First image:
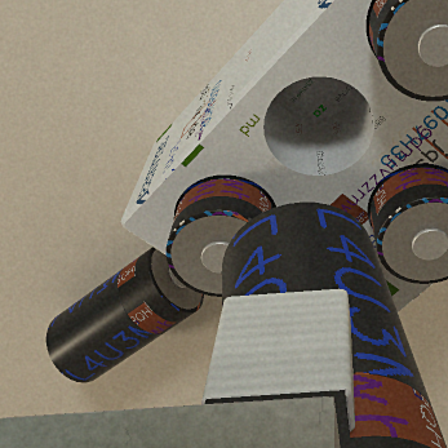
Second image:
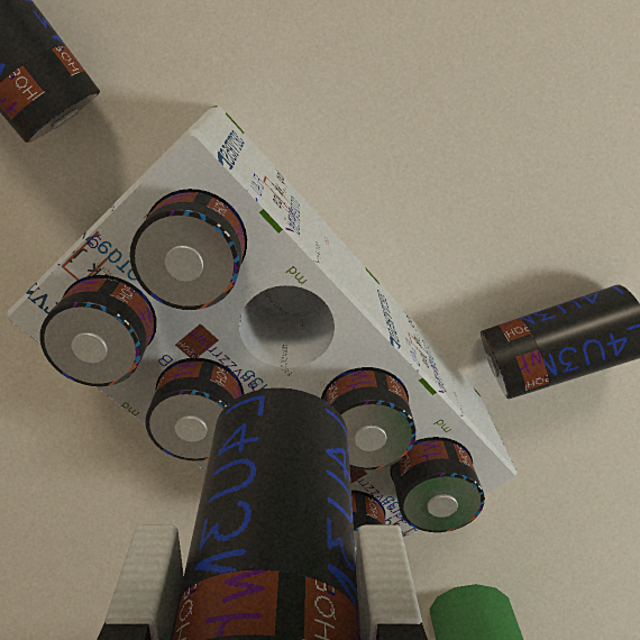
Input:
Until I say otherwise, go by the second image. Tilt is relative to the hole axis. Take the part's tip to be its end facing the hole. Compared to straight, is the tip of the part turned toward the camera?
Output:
Yes
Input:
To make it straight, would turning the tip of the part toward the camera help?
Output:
No
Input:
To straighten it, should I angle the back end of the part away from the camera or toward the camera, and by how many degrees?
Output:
Toward the camera, 6 degrees
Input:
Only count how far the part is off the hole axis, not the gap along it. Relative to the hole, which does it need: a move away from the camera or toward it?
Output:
away
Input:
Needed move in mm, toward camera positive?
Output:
-7.0 mm
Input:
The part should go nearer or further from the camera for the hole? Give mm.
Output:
Further, 7.0 mm.
